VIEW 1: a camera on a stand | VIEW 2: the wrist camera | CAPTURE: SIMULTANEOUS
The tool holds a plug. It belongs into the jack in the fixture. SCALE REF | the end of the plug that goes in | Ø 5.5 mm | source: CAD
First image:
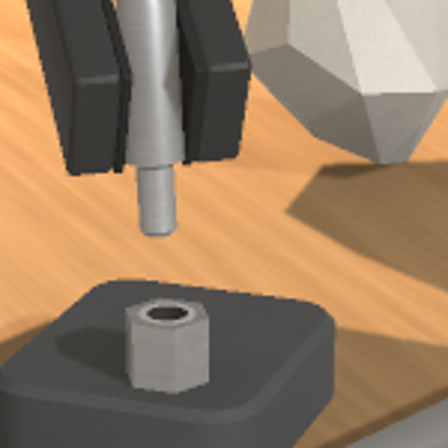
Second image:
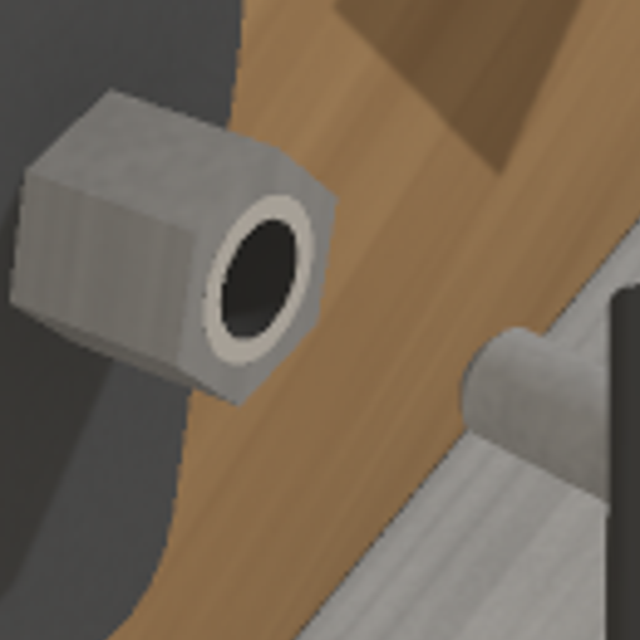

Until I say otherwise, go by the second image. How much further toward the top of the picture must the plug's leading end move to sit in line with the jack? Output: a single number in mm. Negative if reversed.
0
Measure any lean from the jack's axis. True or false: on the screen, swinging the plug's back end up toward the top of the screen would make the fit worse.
False
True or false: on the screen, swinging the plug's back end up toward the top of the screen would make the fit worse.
False
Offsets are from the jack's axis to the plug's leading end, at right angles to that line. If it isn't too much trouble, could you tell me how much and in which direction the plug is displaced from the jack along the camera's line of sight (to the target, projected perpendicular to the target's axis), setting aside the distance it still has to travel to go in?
1 mm away from the camera
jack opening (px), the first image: (167, 313)
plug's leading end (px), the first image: (158, 234)
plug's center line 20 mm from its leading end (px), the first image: (150, 98)
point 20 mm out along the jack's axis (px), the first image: (166, 184)
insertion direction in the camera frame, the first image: [0.02, 0.93, 0.38]
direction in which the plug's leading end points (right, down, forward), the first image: [0.07, 0.96, 0.28]
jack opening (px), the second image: (258, 279)
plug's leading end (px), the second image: (485, 374)
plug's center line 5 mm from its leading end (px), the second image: (570, 417)
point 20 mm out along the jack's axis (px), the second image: (615, 410)
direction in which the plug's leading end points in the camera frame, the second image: [-0.80, -0.42, 0.42]
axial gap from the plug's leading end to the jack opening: 13 mm
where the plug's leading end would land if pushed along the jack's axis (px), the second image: (266, 293)
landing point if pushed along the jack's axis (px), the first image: (159, 314)
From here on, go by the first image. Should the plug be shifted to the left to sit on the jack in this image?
No
